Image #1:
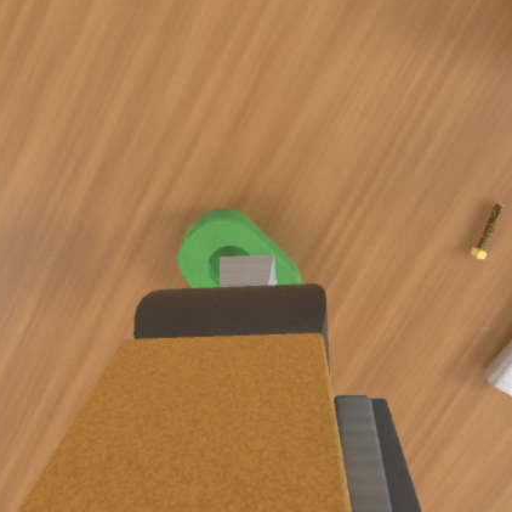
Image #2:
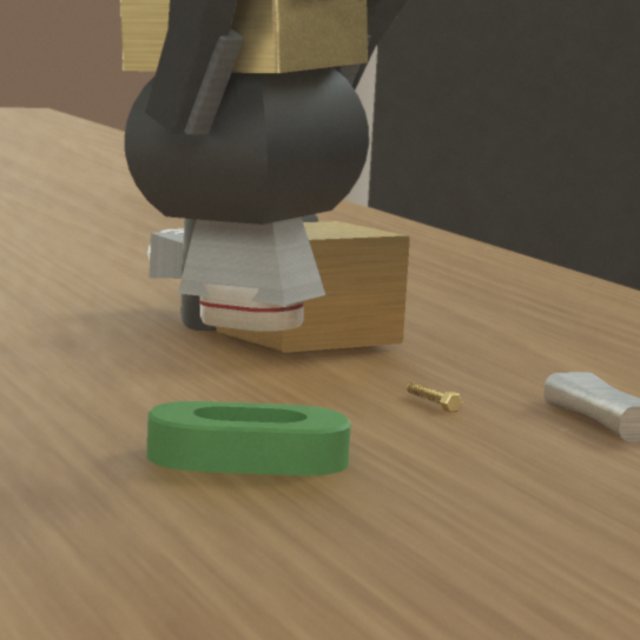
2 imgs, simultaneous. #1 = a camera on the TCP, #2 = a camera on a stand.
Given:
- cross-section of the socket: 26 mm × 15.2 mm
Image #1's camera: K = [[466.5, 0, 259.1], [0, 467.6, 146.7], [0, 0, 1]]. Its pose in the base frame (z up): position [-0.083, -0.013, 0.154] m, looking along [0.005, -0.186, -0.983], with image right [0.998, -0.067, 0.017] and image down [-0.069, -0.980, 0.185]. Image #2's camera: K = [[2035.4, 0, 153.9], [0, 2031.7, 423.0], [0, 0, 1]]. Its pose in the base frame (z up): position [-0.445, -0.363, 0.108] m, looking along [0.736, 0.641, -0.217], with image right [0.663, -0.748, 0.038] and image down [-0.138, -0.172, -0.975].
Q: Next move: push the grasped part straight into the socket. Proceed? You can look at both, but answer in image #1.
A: Not yet. Tilt the grasped part's tail end 4° right and 2° away from the camera, pivoting on its tip. Turn it 41° counterclockwise, as seen from its tail end. Move the grasped part 3.0 mm left and 3.7 mm away from the camera. Then guide it straight in.
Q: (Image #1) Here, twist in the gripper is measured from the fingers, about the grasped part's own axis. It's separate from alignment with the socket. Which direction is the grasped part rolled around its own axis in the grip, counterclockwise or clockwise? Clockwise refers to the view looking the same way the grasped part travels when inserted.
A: counterclockwise
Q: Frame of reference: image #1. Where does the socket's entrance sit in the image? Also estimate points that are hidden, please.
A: (242, 278)
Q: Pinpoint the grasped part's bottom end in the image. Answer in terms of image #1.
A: (251, 298)
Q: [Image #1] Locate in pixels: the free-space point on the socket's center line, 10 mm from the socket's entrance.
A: (241, 293)
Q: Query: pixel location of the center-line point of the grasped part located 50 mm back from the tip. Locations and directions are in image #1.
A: (234, 427)
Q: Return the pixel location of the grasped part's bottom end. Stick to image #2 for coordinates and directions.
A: (251, 323)
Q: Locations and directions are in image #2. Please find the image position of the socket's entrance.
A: (249, 414)
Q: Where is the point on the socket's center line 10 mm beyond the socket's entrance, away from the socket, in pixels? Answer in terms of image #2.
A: (252, 371)
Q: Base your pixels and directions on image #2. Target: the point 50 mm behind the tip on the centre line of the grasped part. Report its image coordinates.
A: (245, 100)
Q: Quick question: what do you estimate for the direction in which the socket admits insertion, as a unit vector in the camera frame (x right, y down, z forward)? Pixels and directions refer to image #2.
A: [-0.04, 0.98, 0.22]
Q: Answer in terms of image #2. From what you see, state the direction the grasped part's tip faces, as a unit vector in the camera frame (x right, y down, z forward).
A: [0.04, 0.97, 0.23]
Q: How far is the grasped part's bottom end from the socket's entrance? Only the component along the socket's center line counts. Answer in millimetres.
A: 20.2 mm
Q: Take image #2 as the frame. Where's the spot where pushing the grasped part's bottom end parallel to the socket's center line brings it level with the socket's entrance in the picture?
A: (247, 410)
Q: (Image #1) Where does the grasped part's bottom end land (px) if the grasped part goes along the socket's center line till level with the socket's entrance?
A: (251, 267)
